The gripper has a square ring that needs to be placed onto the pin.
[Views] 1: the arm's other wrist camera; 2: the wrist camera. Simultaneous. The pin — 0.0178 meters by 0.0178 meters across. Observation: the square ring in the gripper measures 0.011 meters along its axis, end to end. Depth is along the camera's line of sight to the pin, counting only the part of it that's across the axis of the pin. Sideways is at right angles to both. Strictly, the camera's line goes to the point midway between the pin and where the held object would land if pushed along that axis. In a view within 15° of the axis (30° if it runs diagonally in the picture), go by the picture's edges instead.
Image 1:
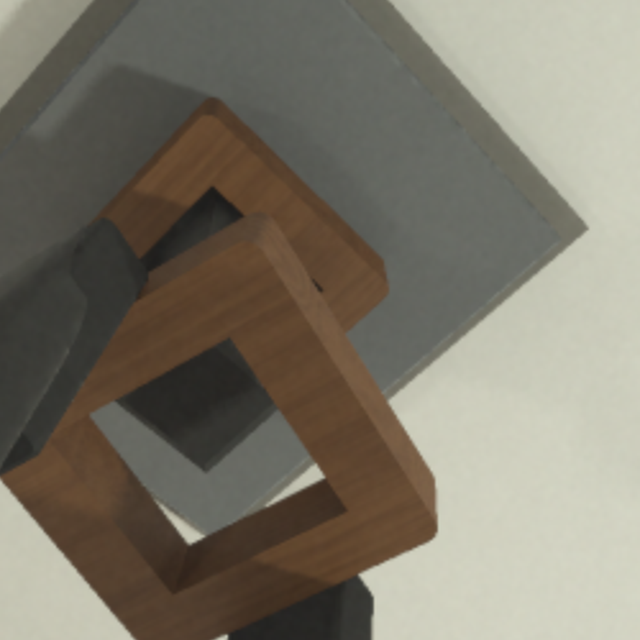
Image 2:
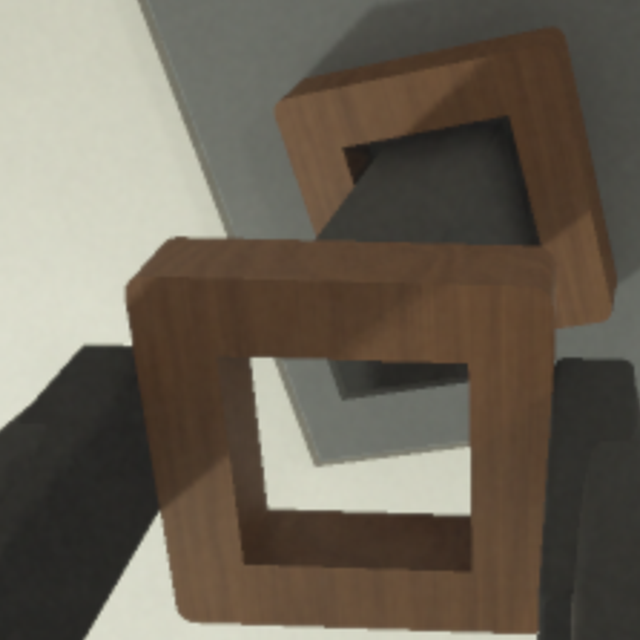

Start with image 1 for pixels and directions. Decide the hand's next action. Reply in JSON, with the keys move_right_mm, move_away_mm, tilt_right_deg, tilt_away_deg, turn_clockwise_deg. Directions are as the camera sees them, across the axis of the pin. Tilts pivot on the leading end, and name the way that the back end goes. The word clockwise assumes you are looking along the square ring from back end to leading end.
{"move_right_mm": -2.3, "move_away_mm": 3.3, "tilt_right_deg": 5, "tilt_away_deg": 2, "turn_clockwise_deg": -14}
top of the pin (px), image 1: (200,400)
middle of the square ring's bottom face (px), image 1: (214,430)
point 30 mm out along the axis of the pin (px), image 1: (179,535)
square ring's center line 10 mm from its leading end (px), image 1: (200,471)
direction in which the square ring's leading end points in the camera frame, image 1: [0.04, -0.48, 0.87]
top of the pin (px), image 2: (385,331)
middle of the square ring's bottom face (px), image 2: (368,417)
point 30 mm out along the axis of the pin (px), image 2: (308,475)
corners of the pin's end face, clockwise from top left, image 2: (308,285), (426,265), (459,376), (346,393)
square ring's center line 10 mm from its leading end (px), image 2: (351,464)
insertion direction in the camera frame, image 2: [0.13, -0.52, 0.84]
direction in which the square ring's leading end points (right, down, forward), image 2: [0.04, -0.48, 0.87]
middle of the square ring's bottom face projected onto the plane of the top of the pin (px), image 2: (395,362)
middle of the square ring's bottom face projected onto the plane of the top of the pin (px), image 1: (220,380)
